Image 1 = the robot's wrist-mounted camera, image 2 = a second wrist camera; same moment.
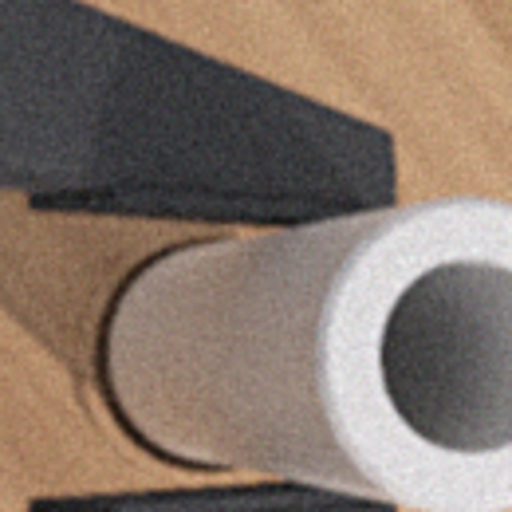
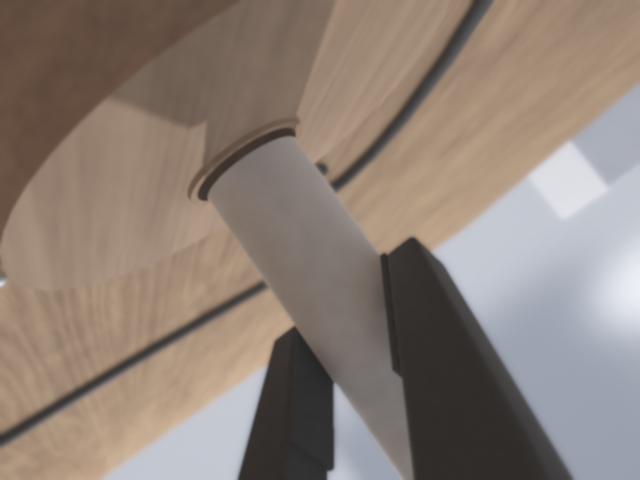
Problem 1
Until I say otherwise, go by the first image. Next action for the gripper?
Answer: It's lined up and straight, so guide it straight in.
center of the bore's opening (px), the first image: (210, 355)
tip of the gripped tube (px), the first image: (215, 353)
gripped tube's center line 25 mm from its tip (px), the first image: (295, 354)
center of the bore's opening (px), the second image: (247, 165)
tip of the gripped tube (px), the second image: (252, 170)
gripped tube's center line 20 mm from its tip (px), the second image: (317, 261)
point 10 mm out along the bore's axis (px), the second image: (279, 210)
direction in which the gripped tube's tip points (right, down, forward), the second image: [-0.57, -0.80, 0.15]
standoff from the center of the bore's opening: 1 mm
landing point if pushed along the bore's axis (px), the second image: (248, 164)
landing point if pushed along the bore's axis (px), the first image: (212, 353)
